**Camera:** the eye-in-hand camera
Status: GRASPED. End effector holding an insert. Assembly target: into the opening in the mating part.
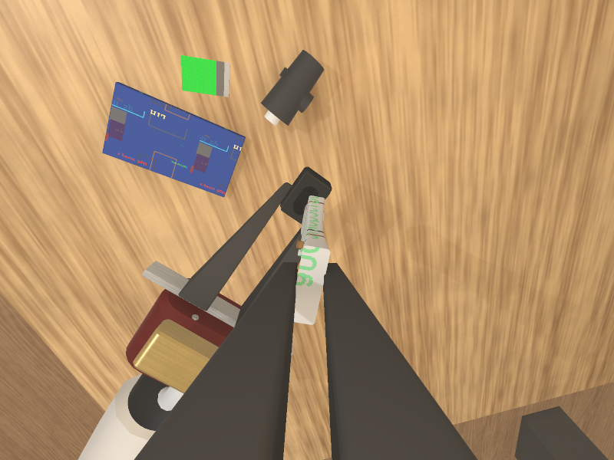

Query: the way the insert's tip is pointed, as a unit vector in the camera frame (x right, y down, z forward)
[0.03, -0.34, 0.94]

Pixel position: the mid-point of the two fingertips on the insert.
(310,267)

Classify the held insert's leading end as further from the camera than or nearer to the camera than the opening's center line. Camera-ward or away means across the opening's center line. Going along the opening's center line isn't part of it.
Further

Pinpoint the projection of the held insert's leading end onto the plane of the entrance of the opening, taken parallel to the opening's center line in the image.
(312,207)

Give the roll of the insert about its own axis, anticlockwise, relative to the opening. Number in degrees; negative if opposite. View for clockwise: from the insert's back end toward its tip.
26

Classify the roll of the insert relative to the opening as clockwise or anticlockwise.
Anticlockwise

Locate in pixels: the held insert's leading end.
(312,217)

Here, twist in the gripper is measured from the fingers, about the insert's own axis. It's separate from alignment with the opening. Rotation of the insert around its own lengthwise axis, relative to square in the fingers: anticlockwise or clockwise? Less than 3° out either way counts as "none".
Clockwise

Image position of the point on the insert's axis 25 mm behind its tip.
(312,231)

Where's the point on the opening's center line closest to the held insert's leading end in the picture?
(304,210)

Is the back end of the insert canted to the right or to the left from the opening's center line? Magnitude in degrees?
Left, 1°

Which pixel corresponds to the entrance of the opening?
(305,200)

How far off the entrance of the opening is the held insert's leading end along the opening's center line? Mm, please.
Hard to tell from nearly end-on: roughly 17 to 39 mm. A side view would help.

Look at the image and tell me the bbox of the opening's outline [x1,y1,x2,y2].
[292, 186, 318, 215]
